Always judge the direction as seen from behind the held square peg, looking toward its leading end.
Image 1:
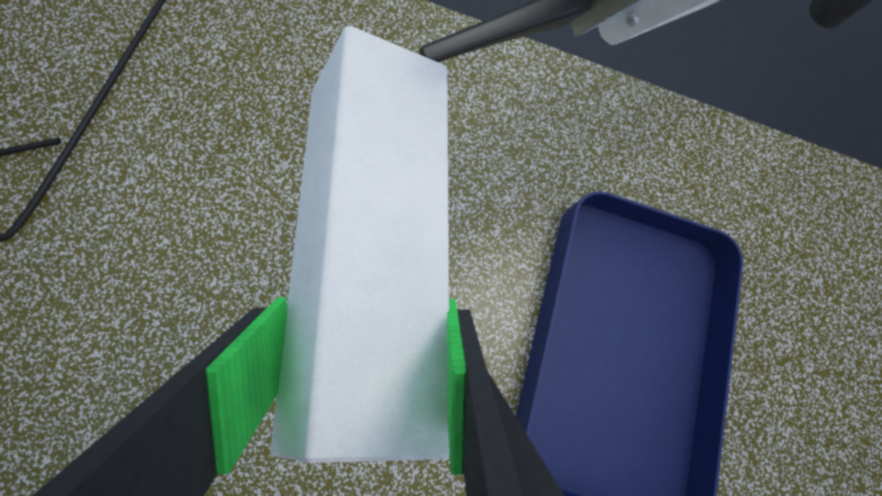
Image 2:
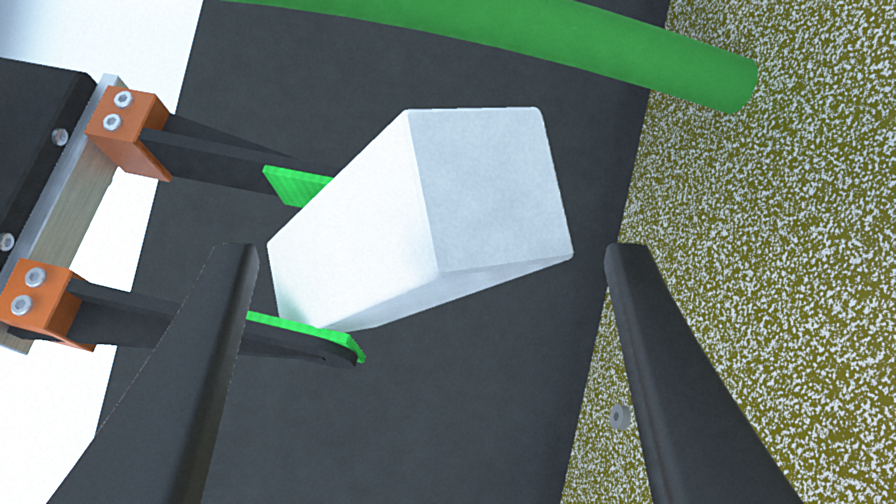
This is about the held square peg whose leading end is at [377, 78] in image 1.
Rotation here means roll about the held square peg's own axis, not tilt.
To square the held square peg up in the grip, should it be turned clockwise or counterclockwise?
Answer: Counterclockwise

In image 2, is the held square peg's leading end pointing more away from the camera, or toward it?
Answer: Toward
